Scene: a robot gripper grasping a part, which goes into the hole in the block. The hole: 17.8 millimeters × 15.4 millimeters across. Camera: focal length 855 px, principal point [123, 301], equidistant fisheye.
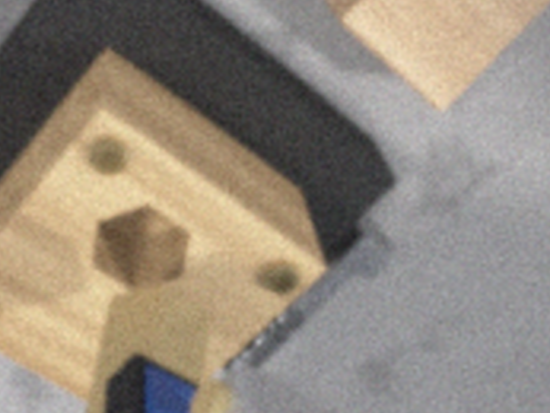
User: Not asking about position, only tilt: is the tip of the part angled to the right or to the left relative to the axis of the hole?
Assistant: Right
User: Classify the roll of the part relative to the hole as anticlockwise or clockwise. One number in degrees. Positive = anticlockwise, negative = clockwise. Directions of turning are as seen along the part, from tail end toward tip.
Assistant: 2
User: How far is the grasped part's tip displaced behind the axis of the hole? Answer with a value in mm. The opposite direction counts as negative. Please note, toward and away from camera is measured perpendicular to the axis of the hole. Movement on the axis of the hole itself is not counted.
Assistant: 3.1
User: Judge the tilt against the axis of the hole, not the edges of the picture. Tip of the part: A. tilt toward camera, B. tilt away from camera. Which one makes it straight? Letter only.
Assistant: B
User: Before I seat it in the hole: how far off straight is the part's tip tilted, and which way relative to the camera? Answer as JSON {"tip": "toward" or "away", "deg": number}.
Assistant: {"tip": "toward", "deg": 17}
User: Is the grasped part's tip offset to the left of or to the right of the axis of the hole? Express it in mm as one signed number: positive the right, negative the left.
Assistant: 2.6
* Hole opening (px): [140, 250]
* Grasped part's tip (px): [158, 320]
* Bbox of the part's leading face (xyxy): [108, 286, 210, 351]
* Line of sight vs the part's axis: 54°
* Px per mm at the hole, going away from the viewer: 5.1
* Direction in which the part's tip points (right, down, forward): [0.16, -0.79, 0.60]
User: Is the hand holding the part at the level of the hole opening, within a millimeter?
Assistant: No
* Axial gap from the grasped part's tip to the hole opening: 15.2 mm
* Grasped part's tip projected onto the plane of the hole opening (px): [156, 265]
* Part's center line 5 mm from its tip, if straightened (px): [159, 341]
